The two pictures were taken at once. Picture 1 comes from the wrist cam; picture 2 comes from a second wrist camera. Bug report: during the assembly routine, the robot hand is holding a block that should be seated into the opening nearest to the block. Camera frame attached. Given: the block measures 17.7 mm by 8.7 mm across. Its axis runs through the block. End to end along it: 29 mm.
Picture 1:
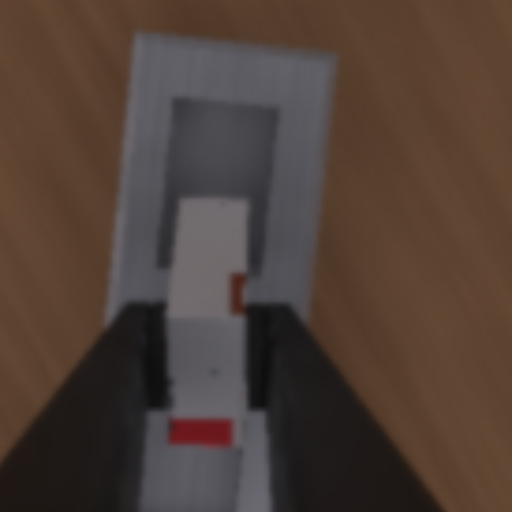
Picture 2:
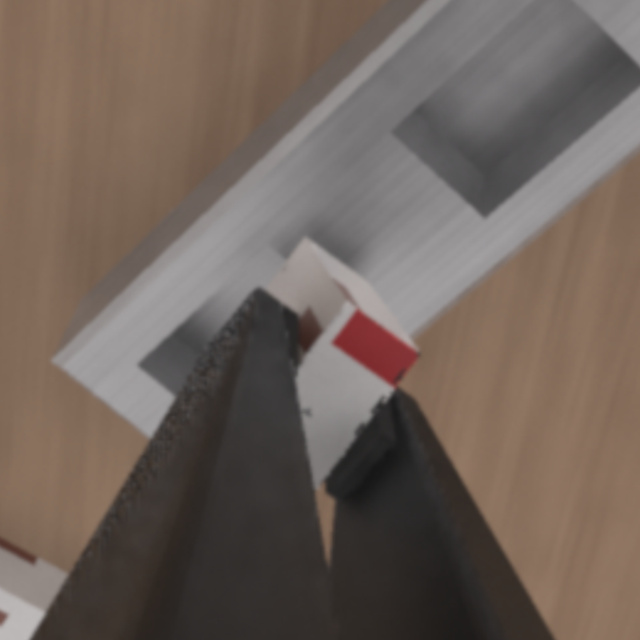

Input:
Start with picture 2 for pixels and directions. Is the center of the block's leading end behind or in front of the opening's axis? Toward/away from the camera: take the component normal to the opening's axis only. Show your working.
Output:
Leading end at (287, 322), opening at (246, 345)
Gap along the axis ≈ 5.4 mm
Pushed straight in, it lands at (293, 297)
Its miss has a component of 57.5 px toward the viewer
Scale that way ≈ 7.36 px/mm
Offset = 57.5 / 7.36 = 7.8 mm
Answer: In front
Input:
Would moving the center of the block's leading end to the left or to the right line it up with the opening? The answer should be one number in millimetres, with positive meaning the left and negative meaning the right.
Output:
3.9
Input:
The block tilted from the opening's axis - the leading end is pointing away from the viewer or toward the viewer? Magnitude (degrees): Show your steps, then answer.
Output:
Leading end at (287, 322)
20 mm back along its center line: (313, 377)
If it were straight, that would be at (262, 429)
The difference has a component of 54.7 px toward the viewer
At about 8.41 px/mm, that's 54.7 / 8.41 = 6.5 mm
Its tail end leans asin(6.5 / 20) = 19° that way, so its leading end points away from the viewer
Answer: 19° away
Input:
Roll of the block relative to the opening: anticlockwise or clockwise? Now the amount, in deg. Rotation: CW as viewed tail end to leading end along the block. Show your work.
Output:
Across its leading end, its midline runs from (239, 386) to (336, 258)
Matched to the opening, that would run from (234, 381) to (341, 263)
So it's rolled about 5° anticlockwise
Answer: 5° anticlockwise
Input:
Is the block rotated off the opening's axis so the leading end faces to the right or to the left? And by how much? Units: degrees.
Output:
10° left
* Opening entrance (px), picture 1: (217, 187)
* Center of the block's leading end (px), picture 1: (213, 257)
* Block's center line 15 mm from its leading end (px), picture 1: (209, 319)
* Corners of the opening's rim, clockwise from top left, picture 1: (173, 96), (279, 107), (261, 278), (155, 267)
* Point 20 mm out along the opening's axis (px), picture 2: (217, 448)
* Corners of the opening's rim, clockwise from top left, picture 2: (136, 364), (267, 244), (360, 324), (226, 438)
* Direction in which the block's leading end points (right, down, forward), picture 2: [-0.14, -0.20, 0.97]
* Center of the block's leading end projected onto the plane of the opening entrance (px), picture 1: (214, 251)
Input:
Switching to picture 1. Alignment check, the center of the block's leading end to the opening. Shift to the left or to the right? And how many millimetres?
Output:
0.4 mm right
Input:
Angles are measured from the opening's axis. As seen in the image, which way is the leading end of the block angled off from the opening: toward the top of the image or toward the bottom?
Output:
top
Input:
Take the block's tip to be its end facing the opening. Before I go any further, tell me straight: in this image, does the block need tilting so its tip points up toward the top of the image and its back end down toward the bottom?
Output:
No
